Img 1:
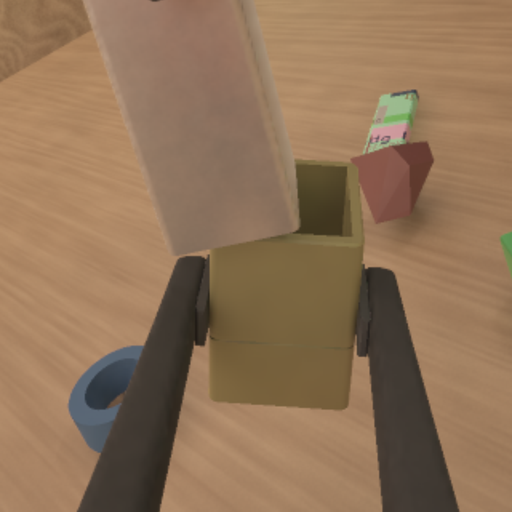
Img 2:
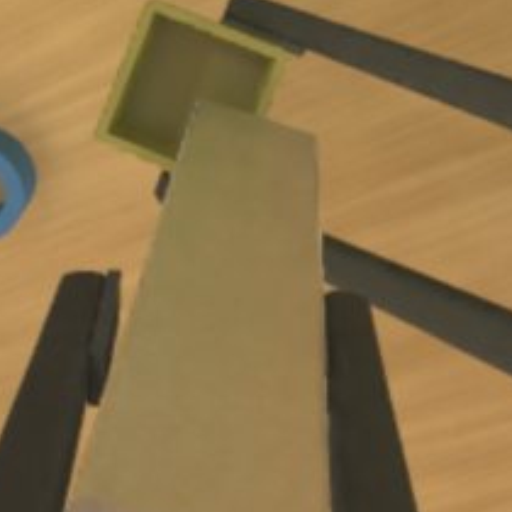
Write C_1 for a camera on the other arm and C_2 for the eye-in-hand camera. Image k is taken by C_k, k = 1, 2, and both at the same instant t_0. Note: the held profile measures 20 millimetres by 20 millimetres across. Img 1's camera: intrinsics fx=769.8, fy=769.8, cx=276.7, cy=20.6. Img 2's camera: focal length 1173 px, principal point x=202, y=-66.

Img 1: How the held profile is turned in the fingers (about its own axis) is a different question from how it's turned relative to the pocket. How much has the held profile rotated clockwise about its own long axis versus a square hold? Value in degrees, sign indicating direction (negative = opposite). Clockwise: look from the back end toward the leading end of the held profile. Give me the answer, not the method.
13.3

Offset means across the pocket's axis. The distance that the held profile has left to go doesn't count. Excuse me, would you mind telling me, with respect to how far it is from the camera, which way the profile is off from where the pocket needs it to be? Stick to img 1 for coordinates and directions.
Too near the camera

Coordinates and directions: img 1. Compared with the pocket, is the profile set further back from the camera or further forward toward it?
Further forward

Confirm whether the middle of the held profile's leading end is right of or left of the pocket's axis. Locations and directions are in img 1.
left

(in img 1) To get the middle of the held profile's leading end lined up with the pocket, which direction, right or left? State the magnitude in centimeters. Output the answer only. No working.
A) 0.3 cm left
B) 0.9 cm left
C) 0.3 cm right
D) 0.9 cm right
D

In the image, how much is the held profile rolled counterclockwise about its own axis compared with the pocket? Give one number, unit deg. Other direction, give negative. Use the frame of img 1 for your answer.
3.9

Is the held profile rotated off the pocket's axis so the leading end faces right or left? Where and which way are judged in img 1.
right

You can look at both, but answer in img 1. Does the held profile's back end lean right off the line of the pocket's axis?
no
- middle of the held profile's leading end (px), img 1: x=235, y=204
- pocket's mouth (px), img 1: x=289, y=195
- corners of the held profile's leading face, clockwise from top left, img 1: x=180, y=181, x=294, y=158, x=300, y=231, x=167, y=257
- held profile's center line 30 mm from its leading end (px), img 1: x=185, y=33
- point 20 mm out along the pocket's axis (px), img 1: x=294, y=92
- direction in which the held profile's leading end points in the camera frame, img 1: [0.22, 0.91, 0.36]
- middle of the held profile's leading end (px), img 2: x=239, y=175
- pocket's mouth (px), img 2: x=191, y=95
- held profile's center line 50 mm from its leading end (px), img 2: x=215, y=331
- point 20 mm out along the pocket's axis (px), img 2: x=188, y=101
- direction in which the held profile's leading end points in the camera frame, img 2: [0.09, -0.15, 0.98]
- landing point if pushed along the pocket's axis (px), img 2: x=238, y=171
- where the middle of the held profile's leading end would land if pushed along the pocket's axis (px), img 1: x=235, y=233

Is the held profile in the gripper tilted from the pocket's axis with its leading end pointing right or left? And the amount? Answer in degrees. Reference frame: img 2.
right, 4.5°

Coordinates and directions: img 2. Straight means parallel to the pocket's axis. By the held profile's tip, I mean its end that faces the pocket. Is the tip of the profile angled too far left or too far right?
Too far right
